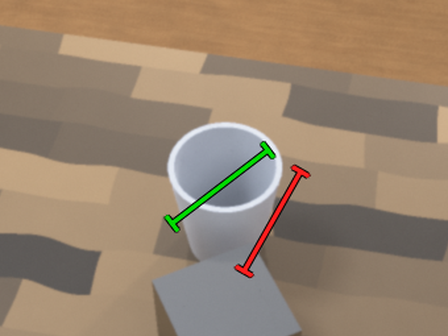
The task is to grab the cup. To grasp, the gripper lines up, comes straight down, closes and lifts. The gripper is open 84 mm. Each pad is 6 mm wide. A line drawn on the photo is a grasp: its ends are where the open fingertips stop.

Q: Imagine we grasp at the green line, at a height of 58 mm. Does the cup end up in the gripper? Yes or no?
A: Yes
